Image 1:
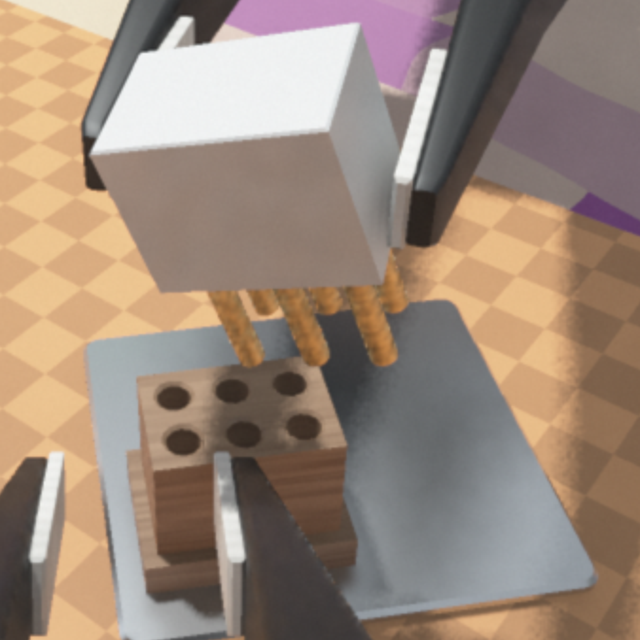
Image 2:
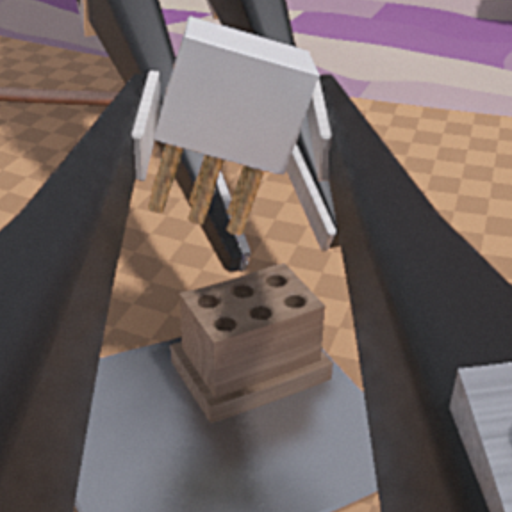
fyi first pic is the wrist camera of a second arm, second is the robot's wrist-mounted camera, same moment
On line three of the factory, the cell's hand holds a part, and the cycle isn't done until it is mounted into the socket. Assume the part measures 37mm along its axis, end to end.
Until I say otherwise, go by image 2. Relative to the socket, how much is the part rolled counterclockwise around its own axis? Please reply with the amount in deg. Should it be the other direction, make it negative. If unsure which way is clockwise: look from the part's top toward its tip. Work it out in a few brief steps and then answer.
Across its tip, its midline runs from (151, 199) to (239, 223)
Matched to the socket, that would run from (154, 209) to (235, 213)
So it's rolled about 26° clockwise
Final answer: -26
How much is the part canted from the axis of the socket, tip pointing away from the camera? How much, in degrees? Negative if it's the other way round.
-8
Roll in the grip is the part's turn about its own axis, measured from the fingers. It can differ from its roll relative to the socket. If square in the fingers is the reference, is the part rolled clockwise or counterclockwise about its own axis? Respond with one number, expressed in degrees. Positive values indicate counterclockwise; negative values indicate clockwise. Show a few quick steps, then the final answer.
Across its tip, its midline runs from (151, 199) to (239, 223)
Square in the fingers, that would run from (152, 198) to (239, 223)
So it's rolled about 1° counterclockwise
Final answer: 1
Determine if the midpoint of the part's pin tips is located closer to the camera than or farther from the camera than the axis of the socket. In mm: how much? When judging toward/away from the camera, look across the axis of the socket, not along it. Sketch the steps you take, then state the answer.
Image 2: tip at (196, 211), socket at (251, 300)
Image 1: tip at (323, 330), socket at (238, 409)
Let g be the gap along the axis, d the offset away from image 2's camera, and s the offset to the right in image 2
s ≈ -11.2 mm
In image 2 it looks 17.8 mm out along the axis: 0.76 g + 0.65 d + 0.03 s = 17.8
In image 1 it looks 9.5 mm out along the axis: 0.69 g - 0.7 d + 0.17 s = 9.5
Solving: g = 20.5 mm, d = 3.9 mm
Final answer: farther, 3.9 mm
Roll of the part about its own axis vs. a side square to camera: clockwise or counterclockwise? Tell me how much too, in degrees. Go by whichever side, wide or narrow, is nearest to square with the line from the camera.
counterclockwise, 6°
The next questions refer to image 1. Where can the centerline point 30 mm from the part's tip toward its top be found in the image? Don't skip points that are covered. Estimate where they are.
(244, 136)
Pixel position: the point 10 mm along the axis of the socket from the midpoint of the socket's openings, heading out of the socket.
(238, 354)
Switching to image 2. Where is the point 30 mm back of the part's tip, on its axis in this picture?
(240, 75)
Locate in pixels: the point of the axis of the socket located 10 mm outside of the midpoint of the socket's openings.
(252, 264)
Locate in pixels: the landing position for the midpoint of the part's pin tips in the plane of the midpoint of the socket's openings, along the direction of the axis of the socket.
(198, 288)
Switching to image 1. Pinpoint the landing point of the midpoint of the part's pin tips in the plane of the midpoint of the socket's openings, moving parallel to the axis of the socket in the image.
(315, 448)
